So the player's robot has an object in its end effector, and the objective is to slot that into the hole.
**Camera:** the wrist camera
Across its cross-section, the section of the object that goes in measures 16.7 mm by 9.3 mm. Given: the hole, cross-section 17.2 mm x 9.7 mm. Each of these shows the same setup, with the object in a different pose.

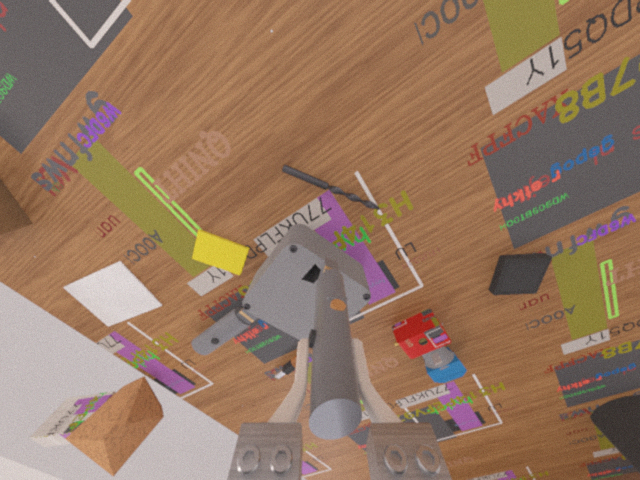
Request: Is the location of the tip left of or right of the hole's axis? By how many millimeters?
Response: Right, 10.5 mm
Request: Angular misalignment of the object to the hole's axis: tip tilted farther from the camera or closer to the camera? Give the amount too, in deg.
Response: 0.0°
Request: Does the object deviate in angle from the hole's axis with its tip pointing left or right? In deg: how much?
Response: 0.0°
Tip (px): [328, 265]
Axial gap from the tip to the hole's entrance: 7.4 mm

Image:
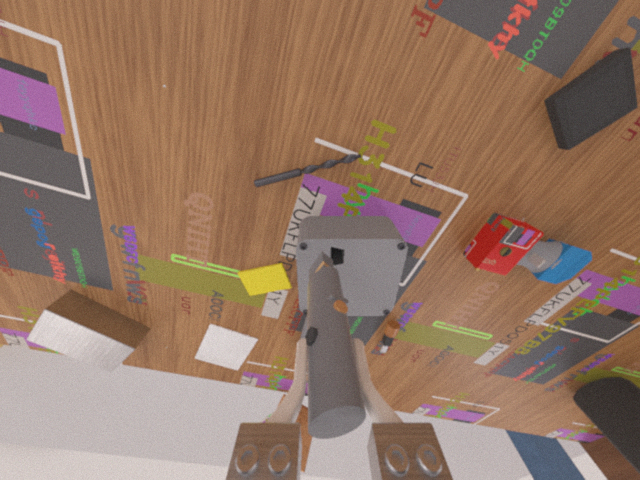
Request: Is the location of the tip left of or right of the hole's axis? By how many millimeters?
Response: Left, 11.0 mm
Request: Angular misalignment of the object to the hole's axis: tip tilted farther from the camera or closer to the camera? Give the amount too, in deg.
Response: Farther, 0.9°
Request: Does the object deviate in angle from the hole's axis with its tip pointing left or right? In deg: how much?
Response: Left, 2.4°
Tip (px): [321, 260]
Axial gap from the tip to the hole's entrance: 10.0 mm

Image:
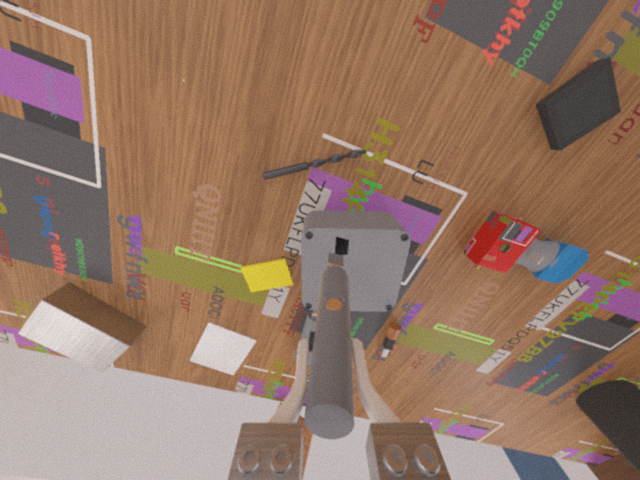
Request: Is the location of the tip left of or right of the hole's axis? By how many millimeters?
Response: Left, 5.7 mm
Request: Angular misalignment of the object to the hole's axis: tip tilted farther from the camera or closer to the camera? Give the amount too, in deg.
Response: Closer, 1.9°
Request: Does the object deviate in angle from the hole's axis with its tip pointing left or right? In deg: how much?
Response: Right, 5.7°
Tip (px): [335, 261]
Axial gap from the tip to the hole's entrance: 16.2 mm

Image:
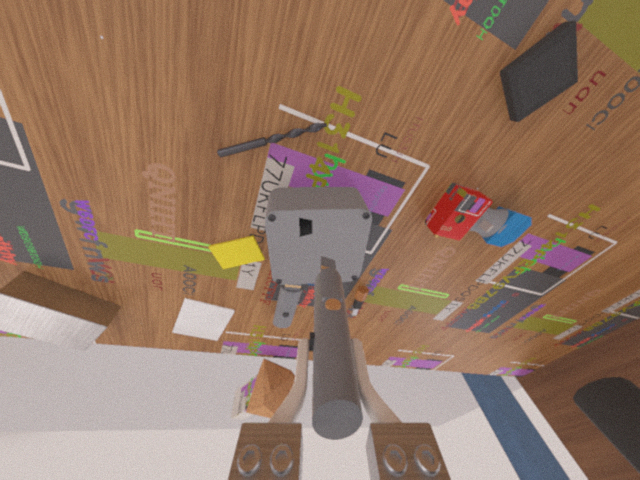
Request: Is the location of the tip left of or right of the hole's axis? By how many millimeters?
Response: Right, 11.0 mm
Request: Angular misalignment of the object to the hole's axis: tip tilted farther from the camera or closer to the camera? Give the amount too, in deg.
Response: Farther, 11.6°
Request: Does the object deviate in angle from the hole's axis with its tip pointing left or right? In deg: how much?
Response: Right, 4.1°
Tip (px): [327, 264]
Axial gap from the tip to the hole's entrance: 28.5 mm

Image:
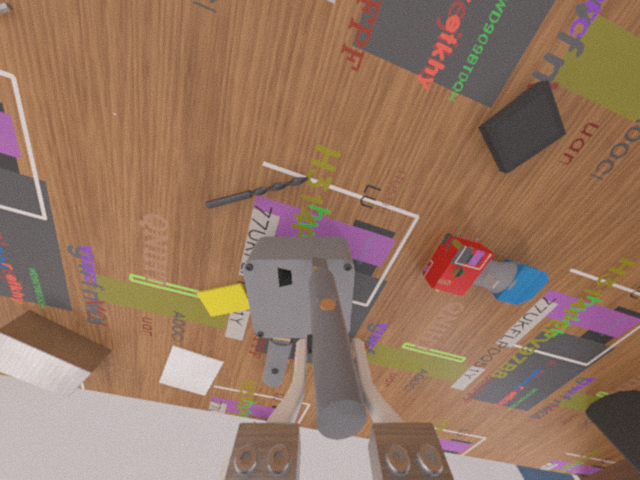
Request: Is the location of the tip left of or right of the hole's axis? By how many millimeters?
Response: Right, 21.8 mm
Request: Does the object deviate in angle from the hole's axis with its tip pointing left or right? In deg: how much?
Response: Left, 4.4°
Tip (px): [318, 264]
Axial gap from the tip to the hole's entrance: 2.9 mm

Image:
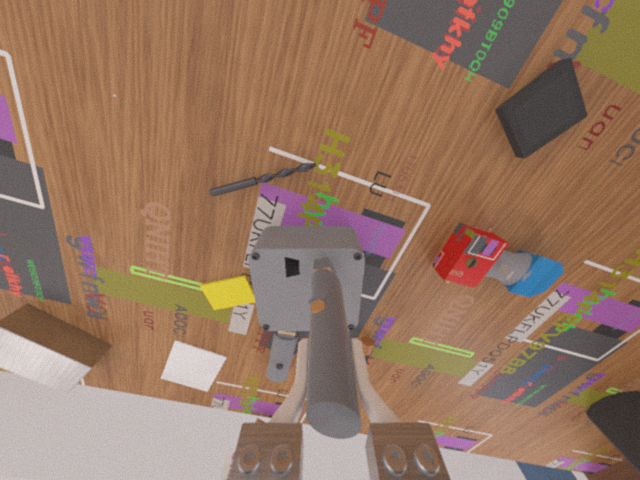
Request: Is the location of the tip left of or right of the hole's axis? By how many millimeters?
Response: Right, 22.2 mm
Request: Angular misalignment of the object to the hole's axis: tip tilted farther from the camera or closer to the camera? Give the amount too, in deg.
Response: 0.0°
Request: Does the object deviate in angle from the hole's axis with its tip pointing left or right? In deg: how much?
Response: 0.0°
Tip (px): [325, 264]
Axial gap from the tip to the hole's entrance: 0.8 mm

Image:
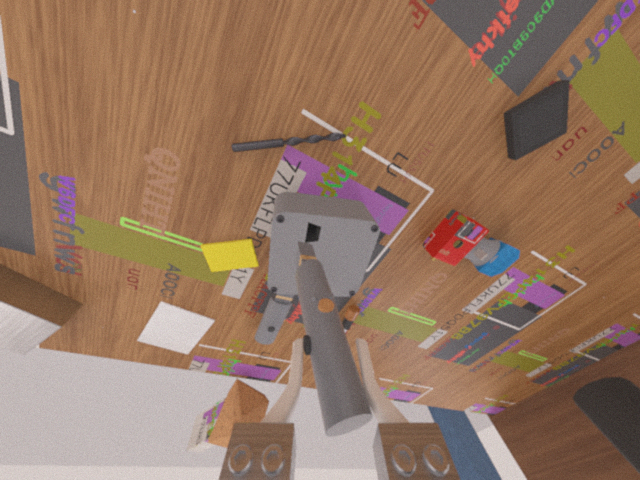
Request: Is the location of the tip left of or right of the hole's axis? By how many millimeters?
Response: Left, 8.1 mm
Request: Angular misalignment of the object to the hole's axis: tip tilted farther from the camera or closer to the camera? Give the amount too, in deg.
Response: Closer, 7.5°
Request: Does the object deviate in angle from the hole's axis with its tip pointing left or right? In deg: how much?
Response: Left, 6.2°
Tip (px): [302, 249]
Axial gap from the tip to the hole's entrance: 19.9 mm

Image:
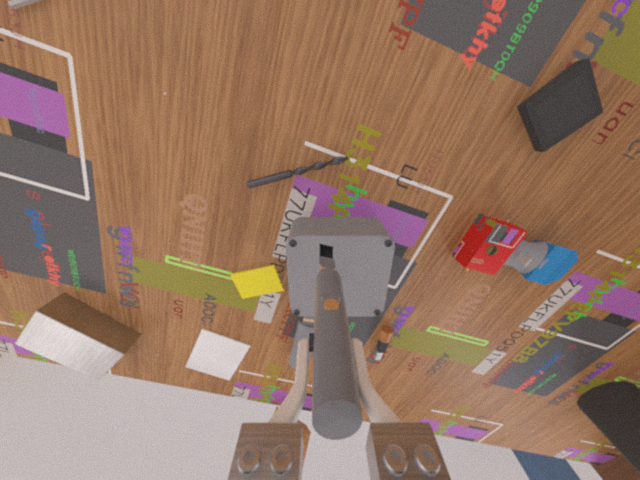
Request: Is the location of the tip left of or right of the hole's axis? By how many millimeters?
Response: 0.0 mm
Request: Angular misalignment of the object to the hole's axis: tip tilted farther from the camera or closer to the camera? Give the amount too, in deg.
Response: 0.0°
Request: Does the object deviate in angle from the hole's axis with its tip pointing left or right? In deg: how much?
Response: 0.0°
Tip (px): [327, 264]
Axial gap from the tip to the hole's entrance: 14.2 mm
